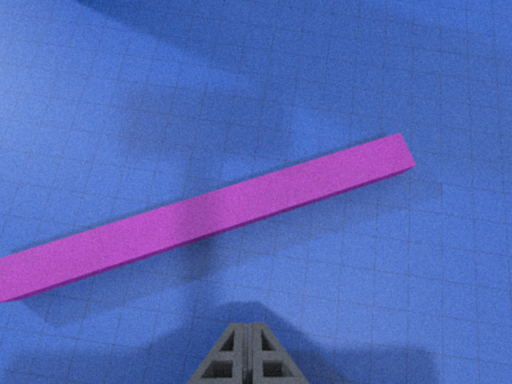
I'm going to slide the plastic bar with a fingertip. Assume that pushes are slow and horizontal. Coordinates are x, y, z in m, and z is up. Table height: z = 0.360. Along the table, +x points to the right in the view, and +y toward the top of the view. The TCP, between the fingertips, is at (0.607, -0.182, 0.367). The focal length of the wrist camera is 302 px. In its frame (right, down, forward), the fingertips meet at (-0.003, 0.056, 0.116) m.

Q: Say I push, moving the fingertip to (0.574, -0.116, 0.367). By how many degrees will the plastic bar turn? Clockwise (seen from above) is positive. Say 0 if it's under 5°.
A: 21
